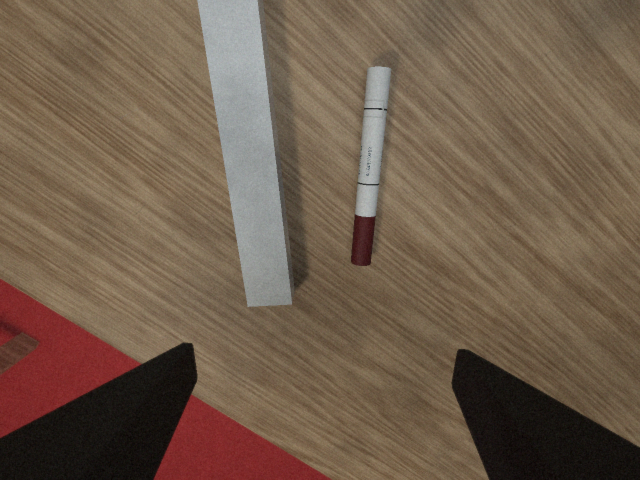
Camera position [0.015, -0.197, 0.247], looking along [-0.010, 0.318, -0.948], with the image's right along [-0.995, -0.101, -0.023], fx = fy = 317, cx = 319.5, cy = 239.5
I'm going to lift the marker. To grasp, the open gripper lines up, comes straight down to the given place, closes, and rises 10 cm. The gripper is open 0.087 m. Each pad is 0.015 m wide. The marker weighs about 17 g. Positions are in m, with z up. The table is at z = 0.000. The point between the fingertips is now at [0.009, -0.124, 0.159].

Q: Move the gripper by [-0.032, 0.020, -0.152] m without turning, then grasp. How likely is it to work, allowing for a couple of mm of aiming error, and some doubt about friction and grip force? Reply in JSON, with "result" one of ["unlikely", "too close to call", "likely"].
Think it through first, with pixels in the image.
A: Open fingertips: [309, 257] and [416, 259]
Their height above the table: 0.007 m
Way in: clear.
The fingers overlap it by 0.009 m from their tips.
Width at the pads: 0.016 m
Once gripped, the pads press on it head-on.
Weight: about 17 g
Center of mass: [369, 175], 0.066 m horizontally from the middle of where it's gripped
The pads can hold that.
Answer: {"result": "likely"}
